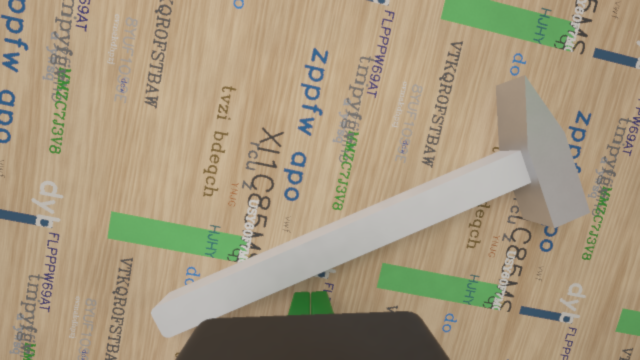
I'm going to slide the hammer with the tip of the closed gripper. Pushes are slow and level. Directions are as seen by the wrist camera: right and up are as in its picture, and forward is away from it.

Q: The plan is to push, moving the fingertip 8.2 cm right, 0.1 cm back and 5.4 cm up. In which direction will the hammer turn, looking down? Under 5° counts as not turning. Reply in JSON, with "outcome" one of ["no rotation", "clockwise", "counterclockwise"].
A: {"outcome": "clockwise"}
